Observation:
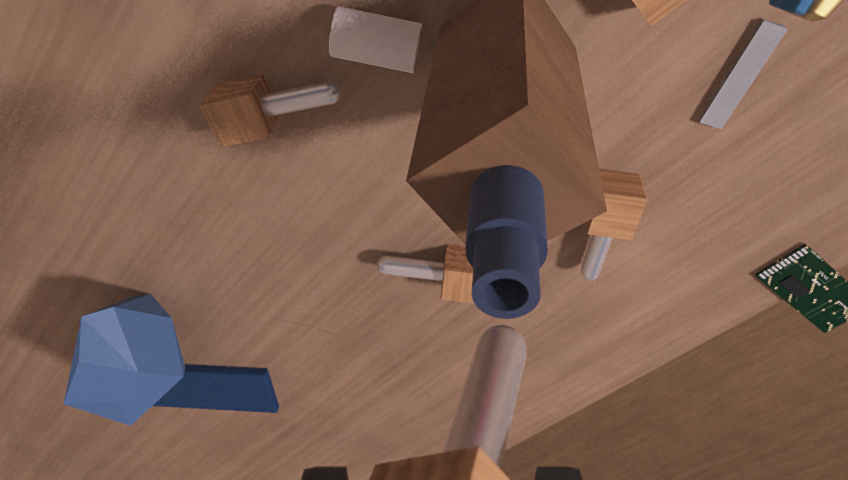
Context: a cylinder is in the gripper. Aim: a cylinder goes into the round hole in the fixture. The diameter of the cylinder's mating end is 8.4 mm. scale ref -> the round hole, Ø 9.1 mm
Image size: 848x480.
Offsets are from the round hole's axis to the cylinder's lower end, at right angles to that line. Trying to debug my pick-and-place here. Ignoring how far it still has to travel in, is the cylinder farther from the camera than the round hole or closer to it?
Closer

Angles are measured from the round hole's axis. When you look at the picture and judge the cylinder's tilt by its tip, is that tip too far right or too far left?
The tip is too far right.

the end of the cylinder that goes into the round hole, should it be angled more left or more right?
left
